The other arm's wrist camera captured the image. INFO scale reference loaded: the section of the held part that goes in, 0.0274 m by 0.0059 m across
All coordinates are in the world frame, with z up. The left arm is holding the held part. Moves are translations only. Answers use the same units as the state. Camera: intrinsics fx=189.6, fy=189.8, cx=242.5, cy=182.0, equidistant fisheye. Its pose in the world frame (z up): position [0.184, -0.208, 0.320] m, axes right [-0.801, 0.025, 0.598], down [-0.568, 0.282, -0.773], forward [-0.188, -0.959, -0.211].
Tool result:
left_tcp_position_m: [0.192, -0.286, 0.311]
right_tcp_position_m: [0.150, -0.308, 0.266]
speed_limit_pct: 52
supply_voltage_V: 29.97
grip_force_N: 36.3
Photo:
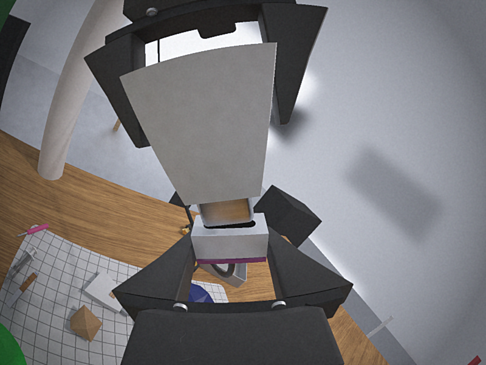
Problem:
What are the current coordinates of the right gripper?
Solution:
[0.150, -0.308, 0.266]
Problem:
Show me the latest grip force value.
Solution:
36.3 N
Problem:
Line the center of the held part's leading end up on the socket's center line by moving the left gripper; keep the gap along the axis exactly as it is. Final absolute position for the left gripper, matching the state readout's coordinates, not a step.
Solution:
[0.192, -0.288, 0.311]
